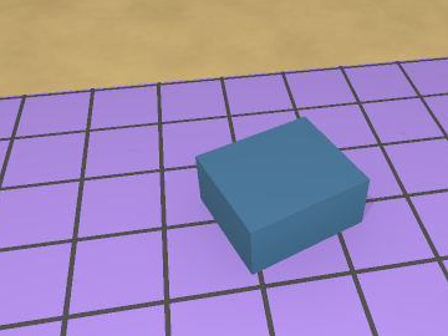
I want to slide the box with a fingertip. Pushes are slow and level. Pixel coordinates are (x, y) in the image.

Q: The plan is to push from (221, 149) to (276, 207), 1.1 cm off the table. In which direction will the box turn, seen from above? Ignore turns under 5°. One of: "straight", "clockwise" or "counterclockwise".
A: counterclockwise
